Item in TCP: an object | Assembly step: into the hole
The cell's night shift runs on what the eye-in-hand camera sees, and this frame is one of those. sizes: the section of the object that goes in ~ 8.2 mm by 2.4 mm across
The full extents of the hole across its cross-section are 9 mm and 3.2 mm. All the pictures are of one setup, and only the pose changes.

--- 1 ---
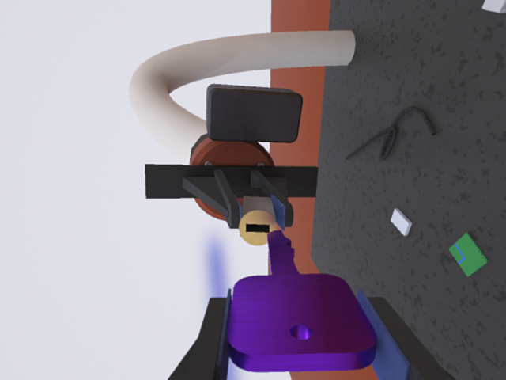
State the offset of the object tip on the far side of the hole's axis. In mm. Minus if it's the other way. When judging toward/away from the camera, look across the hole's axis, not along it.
+1.0
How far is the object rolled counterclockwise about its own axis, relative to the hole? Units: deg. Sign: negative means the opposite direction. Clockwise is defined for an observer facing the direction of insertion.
+4
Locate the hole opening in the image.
(257, 228)
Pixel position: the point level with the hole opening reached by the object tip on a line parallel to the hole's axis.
(277, 228)

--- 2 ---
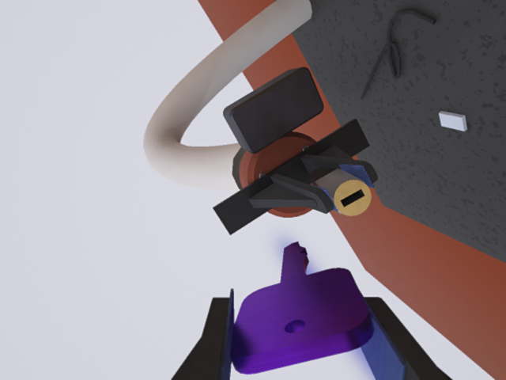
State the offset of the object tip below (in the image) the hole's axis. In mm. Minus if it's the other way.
+15.2
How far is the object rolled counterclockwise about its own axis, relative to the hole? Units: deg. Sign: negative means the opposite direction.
-10
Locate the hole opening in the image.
(352, 198)
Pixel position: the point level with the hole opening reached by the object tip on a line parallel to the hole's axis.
(292, 235)
